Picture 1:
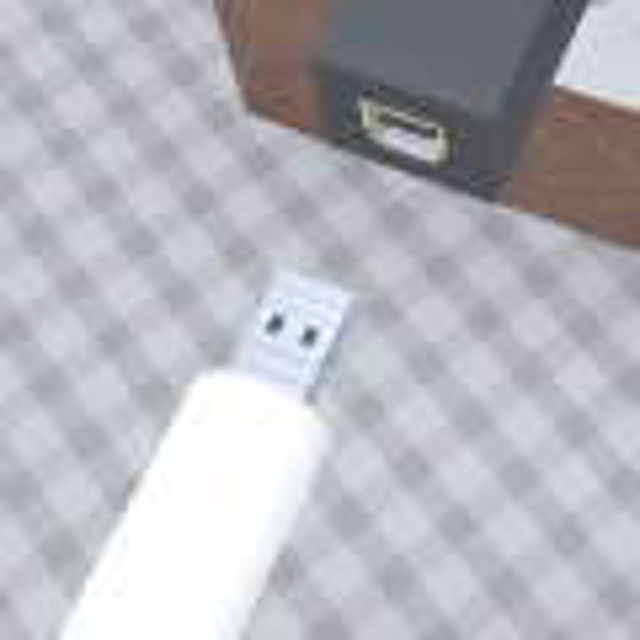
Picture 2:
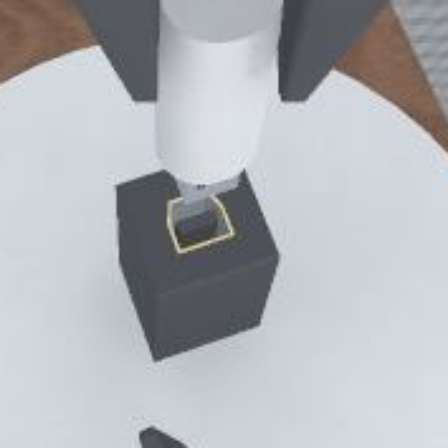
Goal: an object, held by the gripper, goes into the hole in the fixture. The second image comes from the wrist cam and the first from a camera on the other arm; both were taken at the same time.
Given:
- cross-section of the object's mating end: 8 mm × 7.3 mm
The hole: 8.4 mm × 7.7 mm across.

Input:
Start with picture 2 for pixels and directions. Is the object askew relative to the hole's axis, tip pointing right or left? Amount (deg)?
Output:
0 deg
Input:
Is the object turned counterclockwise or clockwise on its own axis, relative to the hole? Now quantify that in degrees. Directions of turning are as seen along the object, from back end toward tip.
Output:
0 deg
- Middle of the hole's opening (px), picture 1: [403, 133]
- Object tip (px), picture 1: [322, 293]
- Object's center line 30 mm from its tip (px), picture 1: [175, 586]
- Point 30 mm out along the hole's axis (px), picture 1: [273, 391]
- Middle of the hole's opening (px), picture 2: [197, 219]
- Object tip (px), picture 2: [202, 173]
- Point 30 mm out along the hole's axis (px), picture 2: [205, 145]
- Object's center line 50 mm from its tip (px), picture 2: [220, 8]
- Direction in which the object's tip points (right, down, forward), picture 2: [0.00, 0.41, 0.91]
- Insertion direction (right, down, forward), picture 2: [0.00, 0.42, 0.91]
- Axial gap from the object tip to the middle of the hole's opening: 19.2 mm
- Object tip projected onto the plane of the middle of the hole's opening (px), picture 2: [197, 218]
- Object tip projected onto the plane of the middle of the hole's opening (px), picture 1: [403, 134]
